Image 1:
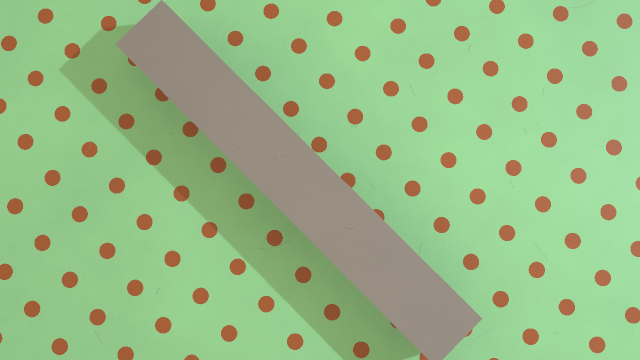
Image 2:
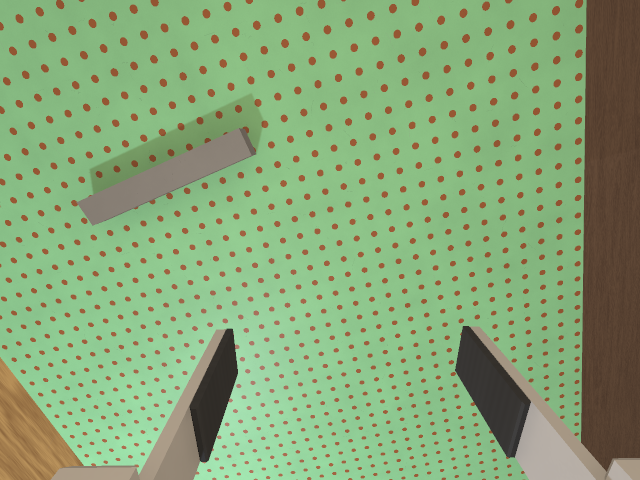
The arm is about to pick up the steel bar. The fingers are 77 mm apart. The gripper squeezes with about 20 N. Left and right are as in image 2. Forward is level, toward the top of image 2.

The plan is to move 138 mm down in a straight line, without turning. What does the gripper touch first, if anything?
Nothing
